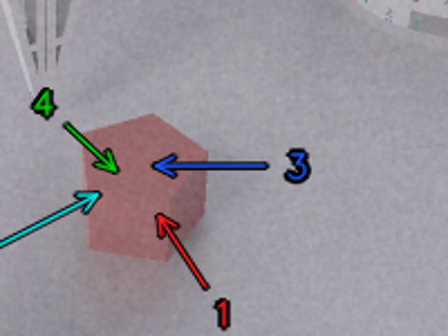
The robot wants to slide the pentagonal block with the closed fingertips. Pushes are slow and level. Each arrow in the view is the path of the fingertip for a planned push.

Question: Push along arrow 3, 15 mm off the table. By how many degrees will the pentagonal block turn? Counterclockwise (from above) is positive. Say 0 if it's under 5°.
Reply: 7
